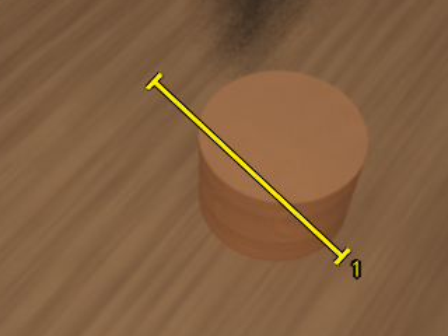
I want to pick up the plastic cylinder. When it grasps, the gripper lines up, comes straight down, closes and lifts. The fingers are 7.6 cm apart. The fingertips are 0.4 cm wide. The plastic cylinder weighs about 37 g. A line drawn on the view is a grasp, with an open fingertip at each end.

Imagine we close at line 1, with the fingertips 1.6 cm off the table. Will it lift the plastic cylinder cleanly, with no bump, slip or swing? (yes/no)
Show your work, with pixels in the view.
Open fingertips: (154, 81) and (342, 256)
Way in: clear.
The fingers overlap it by 1.3 cm from their tips.
Width at the pads: 4.2 cm
Once gripped, the pads press on it about 10° from head-on.
Weight: about 37 g
Center of mass: (277, 166), 0.8 cm horizontally from the middle of where it's gripped
The pads can hold that.
Answer: yes
